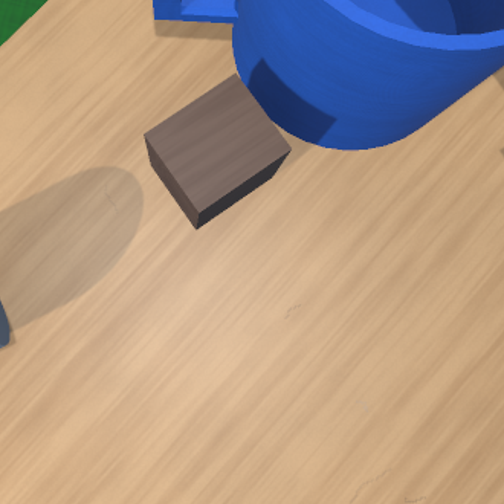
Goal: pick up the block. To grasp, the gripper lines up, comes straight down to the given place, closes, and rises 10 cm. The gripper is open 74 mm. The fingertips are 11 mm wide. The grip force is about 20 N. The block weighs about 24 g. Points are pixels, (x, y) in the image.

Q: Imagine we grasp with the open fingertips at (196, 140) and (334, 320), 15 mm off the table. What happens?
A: A finger hits the block on the way in.
